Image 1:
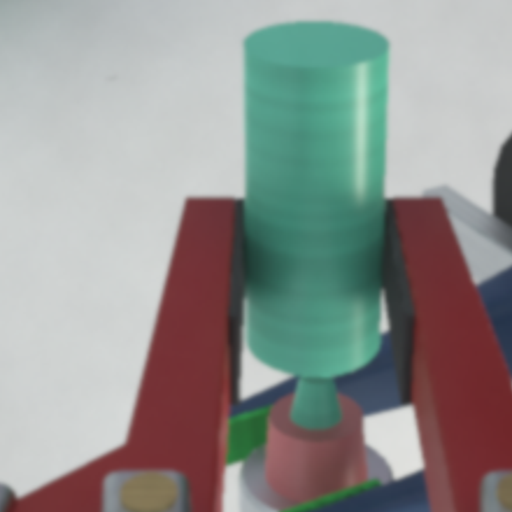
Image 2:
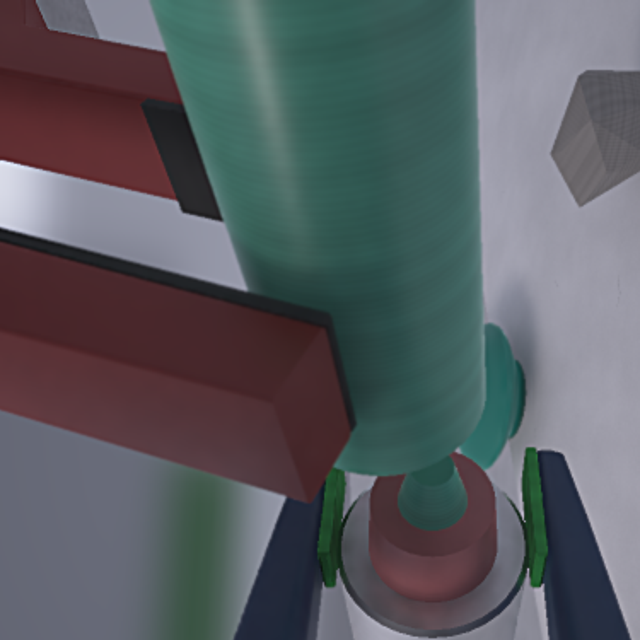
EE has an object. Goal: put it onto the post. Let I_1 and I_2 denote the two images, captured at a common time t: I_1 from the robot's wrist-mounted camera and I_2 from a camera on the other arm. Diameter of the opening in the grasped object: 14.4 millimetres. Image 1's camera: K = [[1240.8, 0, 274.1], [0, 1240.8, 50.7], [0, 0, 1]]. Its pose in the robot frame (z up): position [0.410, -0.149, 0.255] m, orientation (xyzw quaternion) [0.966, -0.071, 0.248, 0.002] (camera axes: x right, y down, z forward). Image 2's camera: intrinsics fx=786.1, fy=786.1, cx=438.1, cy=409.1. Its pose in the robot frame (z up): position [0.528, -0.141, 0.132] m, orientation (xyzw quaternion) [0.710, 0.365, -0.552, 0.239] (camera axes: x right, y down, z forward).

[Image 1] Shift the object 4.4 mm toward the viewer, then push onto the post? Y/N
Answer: No. That move goes the wrong way. Swing the object's rear end 4° away from the viewer, pivoting on its leading end. Shift the object 4.4 mm away from the viewer. Then push it straight on.

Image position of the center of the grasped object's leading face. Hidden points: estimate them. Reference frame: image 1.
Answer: (312, 340)

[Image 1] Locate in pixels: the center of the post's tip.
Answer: (316, 376)

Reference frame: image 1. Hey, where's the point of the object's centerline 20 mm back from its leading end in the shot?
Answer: (314, 197)

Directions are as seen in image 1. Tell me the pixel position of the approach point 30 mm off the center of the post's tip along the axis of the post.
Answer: (316, 162)

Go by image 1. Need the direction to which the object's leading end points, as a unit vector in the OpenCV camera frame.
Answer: [0.00, 0.95, 0.33]

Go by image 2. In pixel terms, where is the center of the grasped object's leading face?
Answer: (388, 397)

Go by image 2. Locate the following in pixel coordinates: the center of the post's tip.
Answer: (432, 467)

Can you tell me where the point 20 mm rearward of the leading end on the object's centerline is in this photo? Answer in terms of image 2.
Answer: (354, 209)

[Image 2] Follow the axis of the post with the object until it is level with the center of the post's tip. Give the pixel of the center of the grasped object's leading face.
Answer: (392, 447)

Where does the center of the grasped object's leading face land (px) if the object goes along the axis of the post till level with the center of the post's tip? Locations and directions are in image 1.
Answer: (312, 393)

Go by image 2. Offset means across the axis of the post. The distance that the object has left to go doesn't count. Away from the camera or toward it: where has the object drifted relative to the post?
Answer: Away from it
